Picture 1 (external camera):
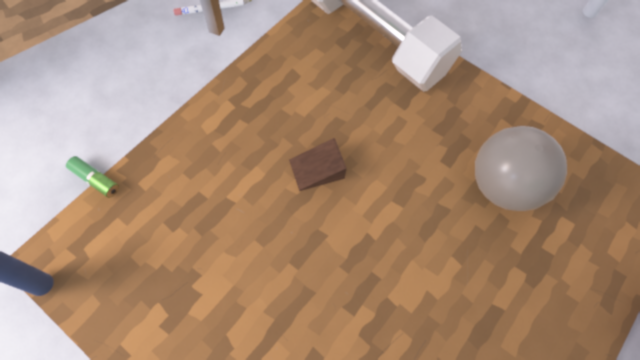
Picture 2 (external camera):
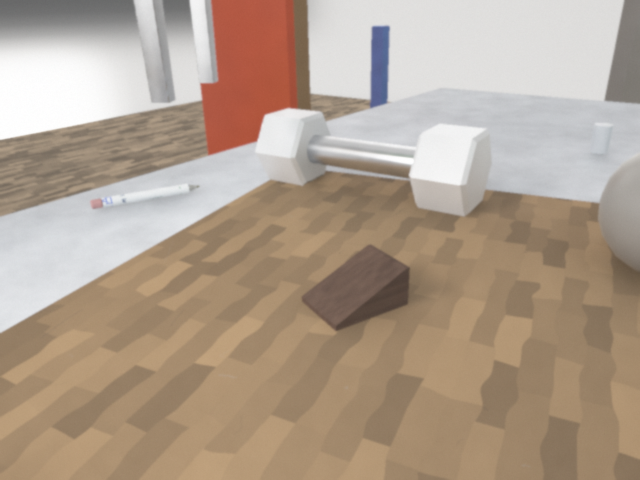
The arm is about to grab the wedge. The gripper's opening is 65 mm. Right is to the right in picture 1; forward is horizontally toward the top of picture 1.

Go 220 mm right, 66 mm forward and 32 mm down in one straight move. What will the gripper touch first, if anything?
Nothing
